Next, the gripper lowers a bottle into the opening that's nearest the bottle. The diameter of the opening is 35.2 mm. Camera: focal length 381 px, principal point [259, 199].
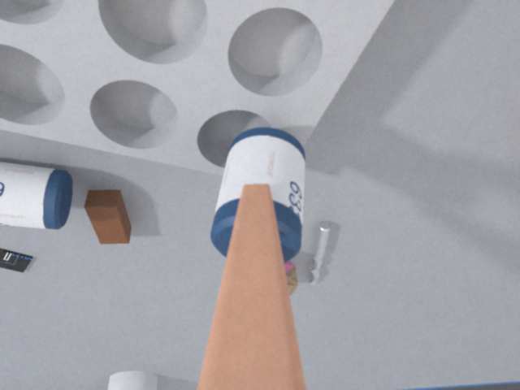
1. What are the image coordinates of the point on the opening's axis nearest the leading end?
[237, 156]
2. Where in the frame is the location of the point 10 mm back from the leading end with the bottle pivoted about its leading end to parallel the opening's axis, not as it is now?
[269, 170]
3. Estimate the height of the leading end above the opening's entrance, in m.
0.0096
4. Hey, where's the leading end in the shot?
[267, 153]
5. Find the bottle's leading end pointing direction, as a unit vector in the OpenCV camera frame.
[0.11, -0.77, 0.63]
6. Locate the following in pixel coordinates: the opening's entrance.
[236, 141]
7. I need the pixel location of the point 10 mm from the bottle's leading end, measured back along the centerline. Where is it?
[265, 170]
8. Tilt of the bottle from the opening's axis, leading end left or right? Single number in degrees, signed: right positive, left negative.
11
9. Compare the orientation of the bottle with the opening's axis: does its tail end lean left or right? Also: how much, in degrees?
11° left
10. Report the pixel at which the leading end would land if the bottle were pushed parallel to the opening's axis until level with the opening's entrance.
[265, 138]
